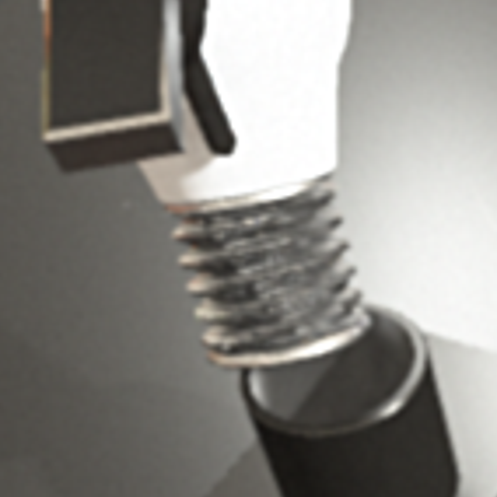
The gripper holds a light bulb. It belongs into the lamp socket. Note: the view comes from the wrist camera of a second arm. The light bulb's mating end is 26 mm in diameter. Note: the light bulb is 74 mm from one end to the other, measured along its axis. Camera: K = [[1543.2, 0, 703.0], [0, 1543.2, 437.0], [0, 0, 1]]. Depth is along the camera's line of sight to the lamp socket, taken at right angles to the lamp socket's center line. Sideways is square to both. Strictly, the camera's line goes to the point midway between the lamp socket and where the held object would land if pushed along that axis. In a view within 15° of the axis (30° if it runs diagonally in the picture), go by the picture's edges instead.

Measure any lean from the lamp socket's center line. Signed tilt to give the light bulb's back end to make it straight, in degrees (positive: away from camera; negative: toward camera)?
-28°
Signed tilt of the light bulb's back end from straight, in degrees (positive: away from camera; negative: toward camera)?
+28°
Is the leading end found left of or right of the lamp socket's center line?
left
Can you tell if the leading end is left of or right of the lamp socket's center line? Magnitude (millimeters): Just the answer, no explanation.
left, 5.3 mm
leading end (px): [290, 345]
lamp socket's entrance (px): [333, 364]
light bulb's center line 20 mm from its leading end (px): [258, 220]
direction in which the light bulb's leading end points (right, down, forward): [0.16, 0.93, 0.32]
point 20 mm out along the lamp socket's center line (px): [303, 269]
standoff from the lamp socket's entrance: 6.1 mm
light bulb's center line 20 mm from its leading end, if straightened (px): [256, 247]
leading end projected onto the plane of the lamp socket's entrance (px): [300, 372]
